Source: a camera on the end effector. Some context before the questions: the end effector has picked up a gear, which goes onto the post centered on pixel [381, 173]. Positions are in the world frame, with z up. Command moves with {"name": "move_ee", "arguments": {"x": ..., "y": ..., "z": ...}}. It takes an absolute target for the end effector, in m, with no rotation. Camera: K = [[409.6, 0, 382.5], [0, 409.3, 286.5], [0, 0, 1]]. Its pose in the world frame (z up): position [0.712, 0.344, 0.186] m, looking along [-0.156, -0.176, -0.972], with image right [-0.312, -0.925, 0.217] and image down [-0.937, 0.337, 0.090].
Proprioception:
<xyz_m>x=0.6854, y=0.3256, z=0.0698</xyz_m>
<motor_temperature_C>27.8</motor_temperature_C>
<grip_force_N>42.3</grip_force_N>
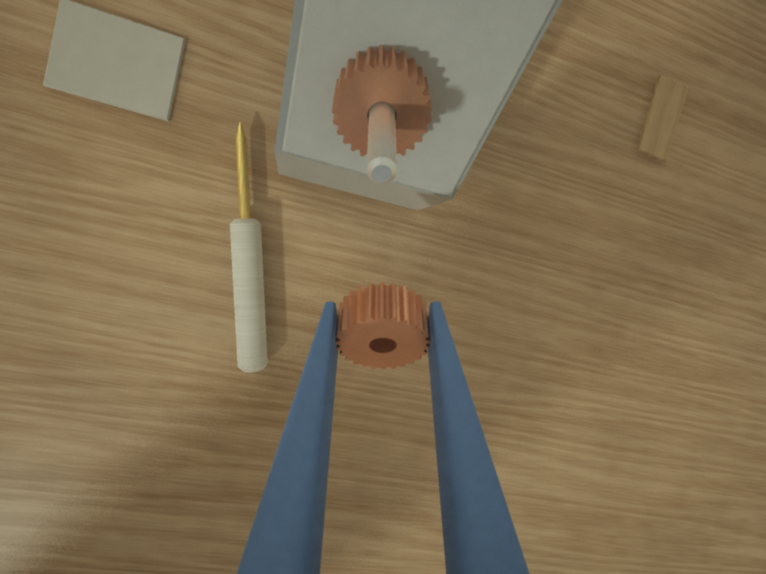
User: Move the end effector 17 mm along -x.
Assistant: {"name": "move_ee", "arguments": {"x": 0.6684, "y": 0.3256, "z": 0.0698}}
